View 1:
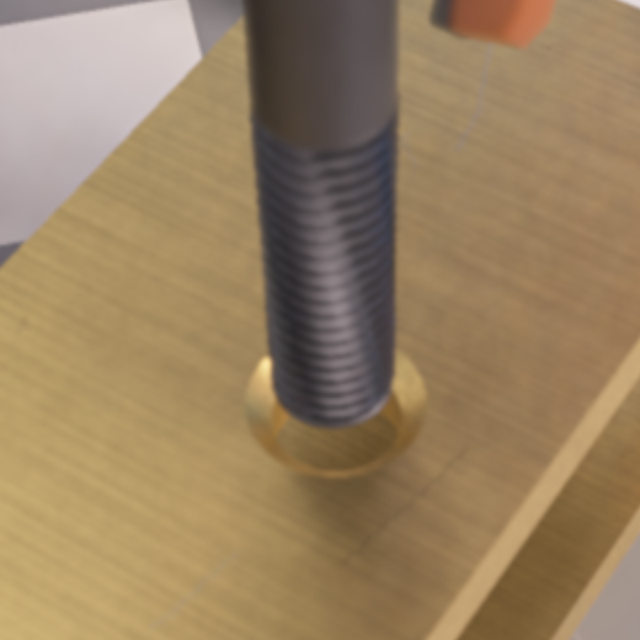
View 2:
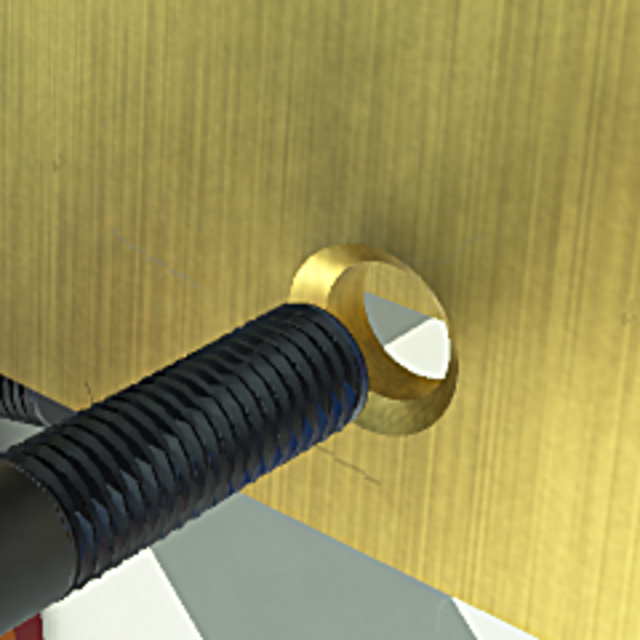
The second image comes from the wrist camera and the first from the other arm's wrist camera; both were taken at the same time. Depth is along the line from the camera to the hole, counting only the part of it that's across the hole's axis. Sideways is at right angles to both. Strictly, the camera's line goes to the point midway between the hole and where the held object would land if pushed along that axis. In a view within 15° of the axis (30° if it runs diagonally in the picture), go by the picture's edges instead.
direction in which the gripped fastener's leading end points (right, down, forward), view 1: [0.02, 0.55, 0.83]
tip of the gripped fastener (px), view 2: (315, 363)
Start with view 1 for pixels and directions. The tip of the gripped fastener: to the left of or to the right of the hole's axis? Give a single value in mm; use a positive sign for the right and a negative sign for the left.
-0.2
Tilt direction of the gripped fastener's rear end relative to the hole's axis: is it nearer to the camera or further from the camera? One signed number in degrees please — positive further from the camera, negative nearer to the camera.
0
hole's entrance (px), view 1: (335, 402)
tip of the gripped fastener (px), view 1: (332, 382)
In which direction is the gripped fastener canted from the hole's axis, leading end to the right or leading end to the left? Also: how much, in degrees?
0°
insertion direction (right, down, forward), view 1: [0.03, 0.55, 0.83]
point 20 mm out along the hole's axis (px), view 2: (196, 437)
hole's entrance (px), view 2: (370, 340)
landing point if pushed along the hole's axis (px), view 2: (354, 342)
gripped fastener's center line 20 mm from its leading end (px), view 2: (134, 466)
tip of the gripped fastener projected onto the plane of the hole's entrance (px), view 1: (334, 417)
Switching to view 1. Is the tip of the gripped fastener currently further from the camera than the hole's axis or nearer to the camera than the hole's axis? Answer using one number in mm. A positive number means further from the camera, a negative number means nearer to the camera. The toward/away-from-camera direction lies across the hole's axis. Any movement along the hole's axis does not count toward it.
-1.5
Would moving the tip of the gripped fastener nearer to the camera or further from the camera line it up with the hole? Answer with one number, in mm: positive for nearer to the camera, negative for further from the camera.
-1.5
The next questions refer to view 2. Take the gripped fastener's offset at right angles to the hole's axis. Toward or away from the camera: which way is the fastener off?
Away from the camera
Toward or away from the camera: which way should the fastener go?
Toward the camera
